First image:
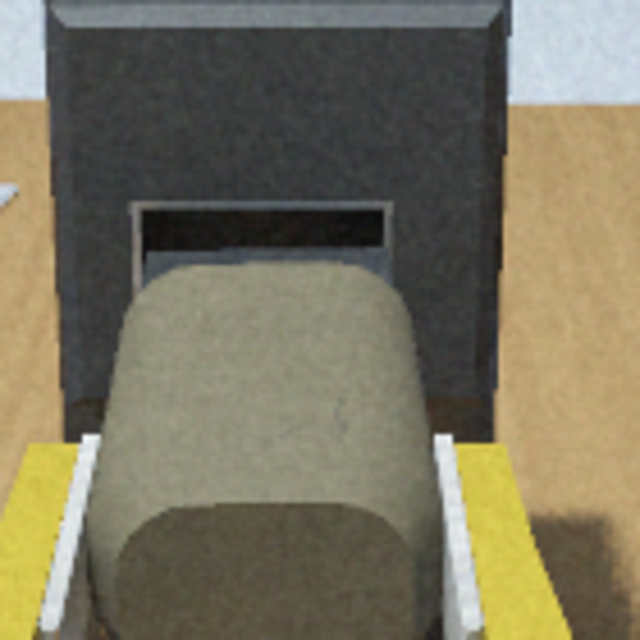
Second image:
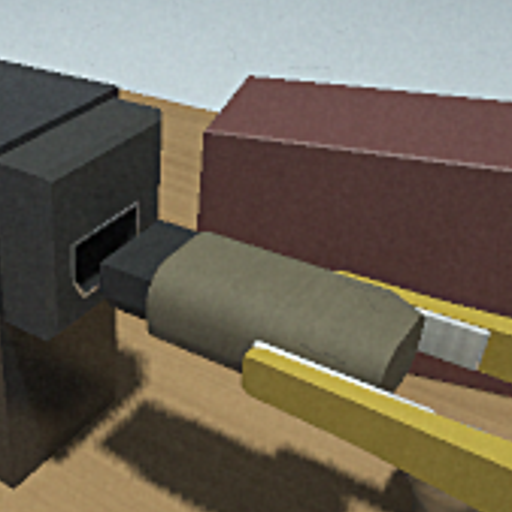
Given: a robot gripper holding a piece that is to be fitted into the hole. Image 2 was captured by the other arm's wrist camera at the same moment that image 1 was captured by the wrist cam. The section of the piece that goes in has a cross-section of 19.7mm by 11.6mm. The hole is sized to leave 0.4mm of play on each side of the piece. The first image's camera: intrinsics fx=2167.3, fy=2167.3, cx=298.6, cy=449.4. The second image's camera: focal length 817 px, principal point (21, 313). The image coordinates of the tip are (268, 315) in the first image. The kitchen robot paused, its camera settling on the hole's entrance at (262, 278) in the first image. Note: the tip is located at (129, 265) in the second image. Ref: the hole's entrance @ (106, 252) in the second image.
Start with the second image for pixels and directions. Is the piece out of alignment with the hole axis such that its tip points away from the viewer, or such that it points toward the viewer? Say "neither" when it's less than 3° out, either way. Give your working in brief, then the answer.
If it were straight, the piece would be seen about 61° from end-on
It's seen about 61° from end-on
Its back end leans 61 - 61 = 0°
Final answer: neither
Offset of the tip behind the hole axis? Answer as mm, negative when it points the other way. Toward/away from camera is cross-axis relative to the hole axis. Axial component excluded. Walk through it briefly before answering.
The second image: tip at (129, 265), hole at (106, 252)
The first image: tip at (268, 315), hole at (262, 278)
Let g be the gap along the axis, d the offset away from the second image's camera, and s the offset downward in the second image
s ≈ 0.8 mm
In the second image it looks 5.2 mm out along the axis: 0.86 g + 0.51 d = 5.2
In the first image it looks 0.7 mm across the axis (right is positive): 0.83 d - 0.56 s = 0.7
Solving: g = 5.2 mm, d = 1.4 mm
Final answer: 1.4
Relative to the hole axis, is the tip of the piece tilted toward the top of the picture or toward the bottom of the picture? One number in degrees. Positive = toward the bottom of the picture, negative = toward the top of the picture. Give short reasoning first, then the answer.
Tip at (129, 265)
50 mm back along its center line: (388, 360)
If it were straight, that would be at (387, 361)
The difference has a component of 1.1 px toward the top of the picture
At about 6.26 px/mm, that's 1.1 / 6.26 = 0.2 mm
Its back end leans asin(0.2 / 50) = 0° that way
Final answer: 0
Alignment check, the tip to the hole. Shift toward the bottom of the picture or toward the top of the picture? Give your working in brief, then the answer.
Tip at (129, 265), hole at (106, 252)
Gap along the axis ≈ 5.2 mm
Pushed straight in, it lands at (108, 257)
Its miss has a component of 4.0 px toward the bottom of the picture
Scale that way ≈ 5.07 px/mm
Offset = 4.0 / 5.07 = 0.8 mm
Final answer: Up
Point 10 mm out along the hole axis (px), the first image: (260, 318)
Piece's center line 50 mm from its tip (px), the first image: (265, 588)
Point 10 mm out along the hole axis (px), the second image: (149, 268)
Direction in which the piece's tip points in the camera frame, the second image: [-0.75, -0.34, 0.56]
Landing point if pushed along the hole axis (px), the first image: (269, 294)
